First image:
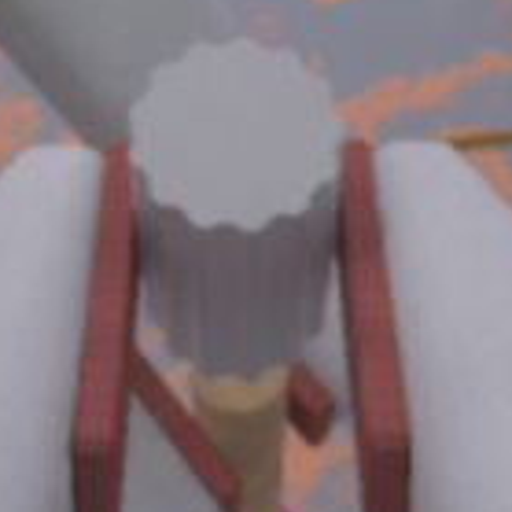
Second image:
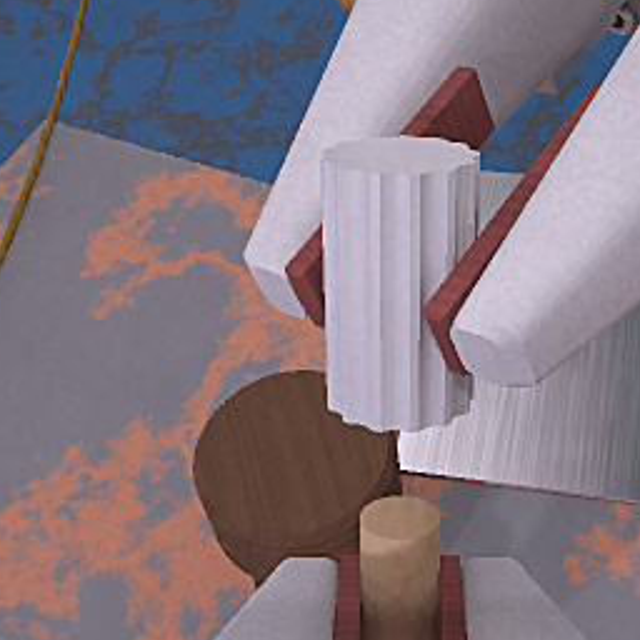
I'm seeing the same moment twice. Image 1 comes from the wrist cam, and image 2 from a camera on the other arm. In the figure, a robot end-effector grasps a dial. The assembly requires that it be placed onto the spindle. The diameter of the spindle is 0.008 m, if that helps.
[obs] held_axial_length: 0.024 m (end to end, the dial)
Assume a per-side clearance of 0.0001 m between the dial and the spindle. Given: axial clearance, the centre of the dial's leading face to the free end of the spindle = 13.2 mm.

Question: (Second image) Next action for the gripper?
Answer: It's lined up and straight, so push it straight on.
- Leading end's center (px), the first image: (237, 290)
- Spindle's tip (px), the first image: (238, 361)
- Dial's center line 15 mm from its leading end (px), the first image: (236, 194)
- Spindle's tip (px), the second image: (400, 517)
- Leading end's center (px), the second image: (400, 398)
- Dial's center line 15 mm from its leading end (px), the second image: (400, 249)
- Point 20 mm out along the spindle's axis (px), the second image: (400, 332)
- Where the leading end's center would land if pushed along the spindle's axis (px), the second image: (400, 517)
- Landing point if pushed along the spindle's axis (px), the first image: (238, 361)
